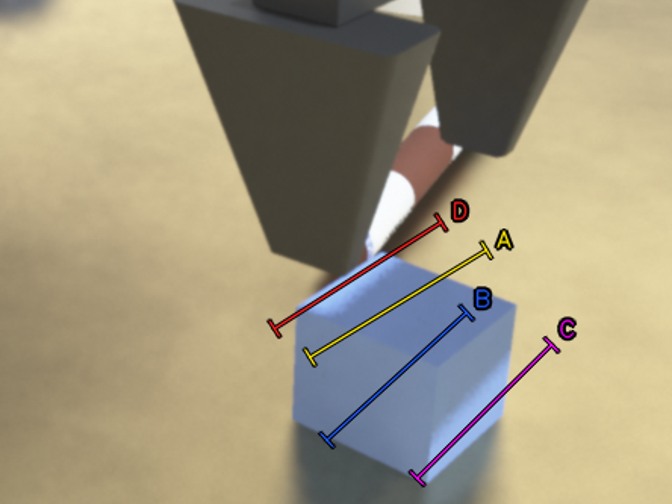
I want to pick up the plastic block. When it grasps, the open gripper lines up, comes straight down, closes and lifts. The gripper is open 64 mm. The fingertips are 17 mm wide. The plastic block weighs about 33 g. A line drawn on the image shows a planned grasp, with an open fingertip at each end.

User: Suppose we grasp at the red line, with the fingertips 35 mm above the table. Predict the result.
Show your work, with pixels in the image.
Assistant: Open fingertips: [274, 328] and [441, 222]
Way in: clear.
Between the pads: nothing. They close 5 mm short of it.
Answer: The fingers miss it, and close on air.
